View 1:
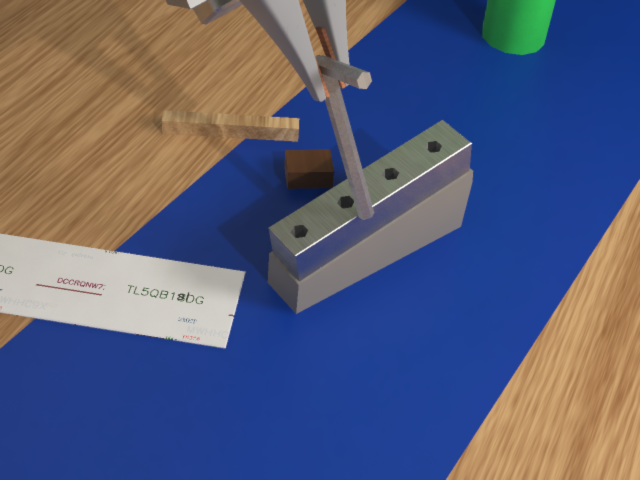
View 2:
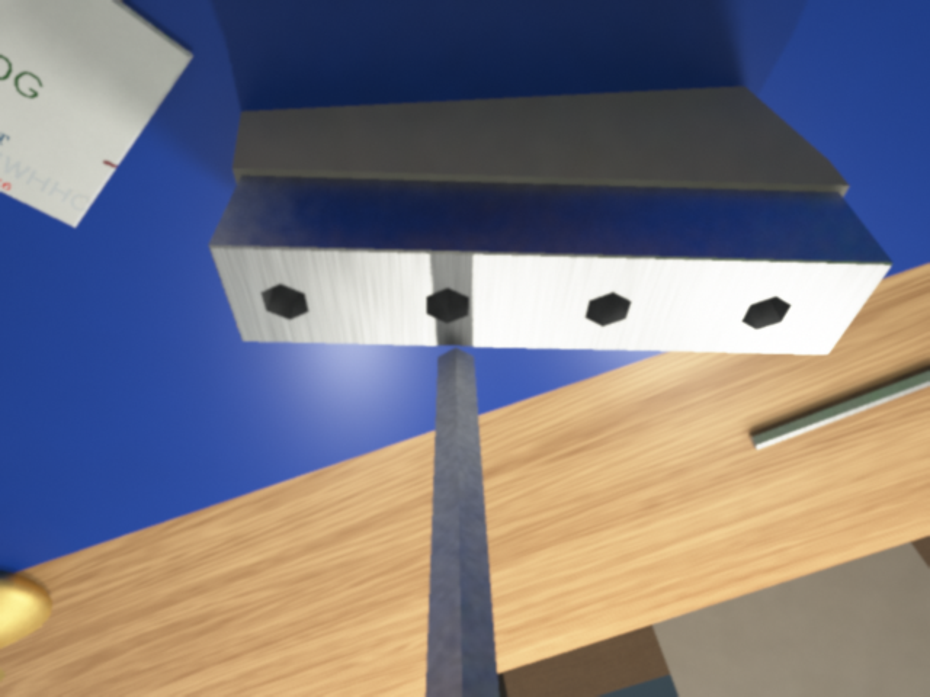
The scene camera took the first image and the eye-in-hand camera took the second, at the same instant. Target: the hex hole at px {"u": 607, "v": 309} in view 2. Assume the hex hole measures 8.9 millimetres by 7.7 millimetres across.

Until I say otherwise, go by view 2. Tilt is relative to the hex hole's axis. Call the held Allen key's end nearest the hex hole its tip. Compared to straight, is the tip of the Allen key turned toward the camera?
No

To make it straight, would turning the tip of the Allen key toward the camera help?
Yes

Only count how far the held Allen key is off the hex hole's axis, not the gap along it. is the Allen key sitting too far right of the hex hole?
no

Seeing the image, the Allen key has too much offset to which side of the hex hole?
The left

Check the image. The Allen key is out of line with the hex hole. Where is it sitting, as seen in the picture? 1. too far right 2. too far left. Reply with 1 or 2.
2

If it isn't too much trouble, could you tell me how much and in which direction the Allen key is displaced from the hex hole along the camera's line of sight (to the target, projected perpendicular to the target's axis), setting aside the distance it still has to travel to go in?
9.2 mm away from the camera

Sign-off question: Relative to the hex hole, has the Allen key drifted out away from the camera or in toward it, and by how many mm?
Out away from the camera, 9.2 mm

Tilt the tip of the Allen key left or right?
Right

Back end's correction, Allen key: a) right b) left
b

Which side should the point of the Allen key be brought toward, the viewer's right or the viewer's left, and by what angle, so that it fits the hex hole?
The viewer's right, 4.0°
